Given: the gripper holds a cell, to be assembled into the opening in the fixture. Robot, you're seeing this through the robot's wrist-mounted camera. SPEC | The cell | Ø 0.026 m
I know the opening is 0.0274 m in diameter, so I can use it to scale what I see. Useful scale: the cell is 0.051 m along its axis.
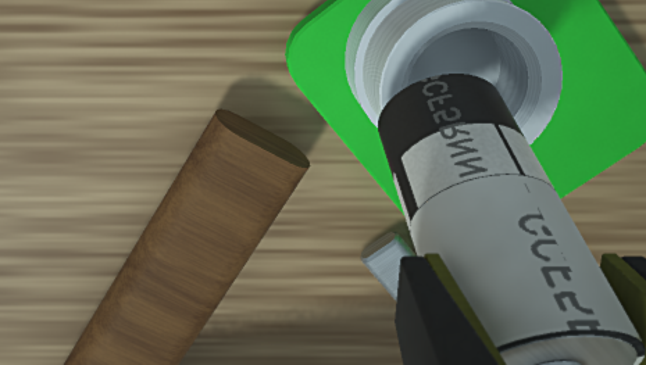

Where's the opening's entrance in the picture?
(471, 89)

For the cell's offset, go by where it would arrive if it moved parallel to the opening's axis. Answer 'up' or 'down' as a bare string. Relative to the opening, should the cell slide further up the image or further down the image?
up

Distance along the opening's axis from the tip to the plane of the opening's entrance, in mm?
6.7 mm

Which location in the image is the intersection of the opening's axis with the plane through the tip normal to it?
(485, 99)

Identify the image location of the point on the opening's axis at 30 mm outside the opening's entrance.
(547, 147)

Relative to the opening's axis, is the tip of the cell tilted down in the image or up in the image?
Up

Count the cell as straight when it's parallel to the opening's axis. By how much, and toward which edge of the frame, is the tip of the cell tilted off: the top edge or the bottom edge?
25.3° toward the top edge

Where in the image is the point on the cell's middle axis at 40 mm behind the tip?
(519, 302)

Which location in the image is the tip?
(438, 116)

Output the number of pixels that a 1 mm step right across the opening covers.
4.5

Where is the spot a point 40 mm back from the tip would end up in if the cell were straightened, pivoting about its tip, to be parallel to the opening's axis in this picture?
(542, 221)

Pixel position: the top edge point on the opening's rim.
(478, 30)

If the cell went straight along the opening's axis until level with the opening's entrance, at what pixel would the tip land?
(426, 104)

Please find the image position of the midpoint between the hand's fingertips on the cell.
(514, 286)
